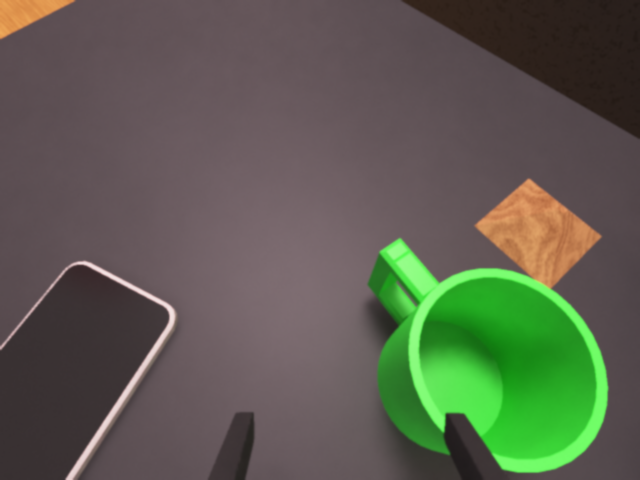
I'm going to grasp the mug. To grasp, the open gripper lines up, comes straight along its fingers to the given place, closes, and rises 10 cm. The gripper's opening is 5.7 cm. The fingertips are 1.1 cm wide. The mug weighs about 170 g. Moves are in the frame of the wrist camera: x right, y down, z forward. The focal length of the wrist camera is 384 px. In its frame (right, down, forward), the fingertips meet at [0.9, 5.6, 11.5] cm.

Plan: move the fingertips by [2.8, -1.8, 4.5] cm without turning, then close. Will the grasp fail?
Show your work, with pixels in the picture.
Open fingertips: [340, 329] and [477, 330]
Their height above the table: 6.3 cm
Way in: clear.
The fingers overlap it by 2.4 cm from their tips.
Width at the pads: 0.8 cm
Once gripped, the pads press on it about 5° from head-on.
Weight: about 170 g
Center of mass: [453, 361]
The pads can hold that.
Answer: No

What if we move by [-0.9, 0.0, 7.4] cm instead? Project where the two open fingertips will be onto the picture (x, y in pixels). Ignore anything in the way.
[261, 352] and [377, 353]

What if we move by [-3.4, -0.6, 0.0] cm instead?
[140, 406] and [330, 406]

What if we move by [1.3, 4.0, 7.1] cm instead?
[306, 436] and [423, 437]
